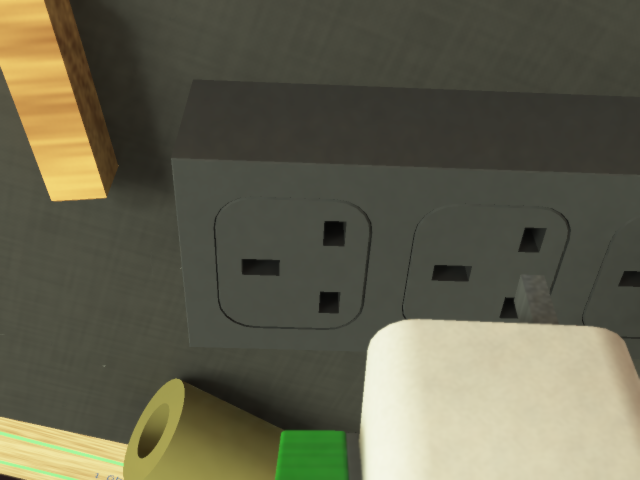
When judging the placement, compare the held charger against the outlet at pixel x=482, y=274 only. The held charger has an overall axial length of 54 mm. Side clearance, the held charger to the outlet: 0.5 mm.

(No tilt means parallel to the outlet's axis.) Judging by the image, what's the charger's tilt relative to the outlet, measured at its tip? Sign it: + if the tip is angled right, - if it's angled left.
2.1°
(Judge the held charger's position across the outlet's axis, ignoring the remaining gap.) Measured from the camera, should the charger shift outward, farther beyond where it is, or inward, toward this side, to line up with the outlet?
Outward
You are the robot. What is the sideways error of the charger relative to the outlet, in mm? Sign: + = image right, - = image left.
-6 mm
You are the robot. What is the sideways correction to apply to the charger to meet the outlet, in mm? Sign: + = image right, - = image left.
+6 mm
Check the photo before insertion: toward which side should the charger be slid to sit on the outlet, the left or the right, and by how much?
The right, 6 mm
